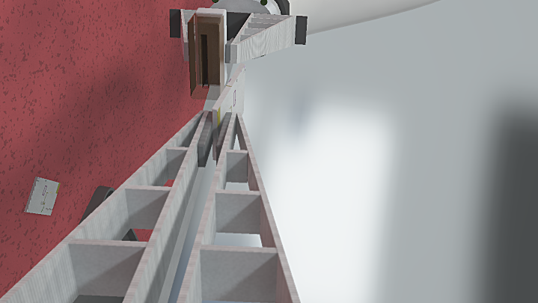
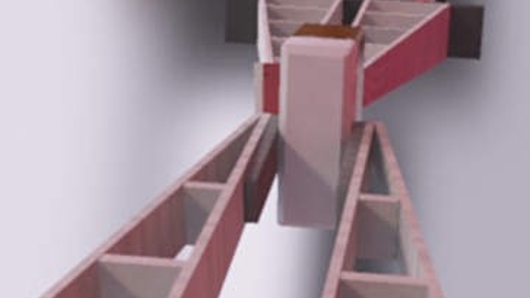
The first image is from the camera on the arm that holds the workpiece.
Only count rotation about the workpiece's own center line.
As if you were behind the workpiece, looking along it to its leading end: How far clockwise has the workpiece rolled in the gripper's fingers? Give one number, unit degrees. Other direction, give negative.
2
